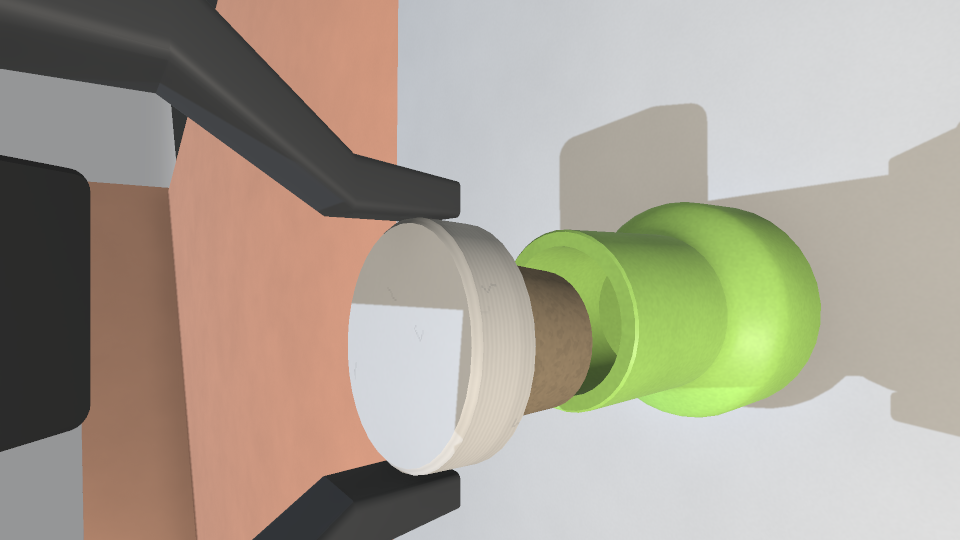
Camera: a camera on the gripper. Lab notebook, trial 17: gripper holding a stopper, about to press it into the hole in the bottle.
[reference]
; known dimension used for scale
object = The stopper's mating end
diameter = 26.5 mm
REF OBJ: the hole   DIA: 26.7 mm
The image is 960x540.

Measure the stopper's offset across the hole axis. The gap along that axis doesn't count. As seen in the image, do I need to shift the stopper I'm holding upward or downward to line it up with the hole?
upward

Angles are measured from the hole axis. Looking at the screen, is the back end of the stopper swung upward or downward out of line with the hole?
upward

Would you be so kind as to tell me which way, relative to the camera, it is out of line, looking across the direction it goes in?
Away from the camera

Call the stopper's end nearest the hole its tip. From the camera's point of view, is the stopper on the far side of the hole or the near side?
The far side

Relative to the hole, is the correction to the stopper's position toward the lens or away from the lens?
Toward the lens
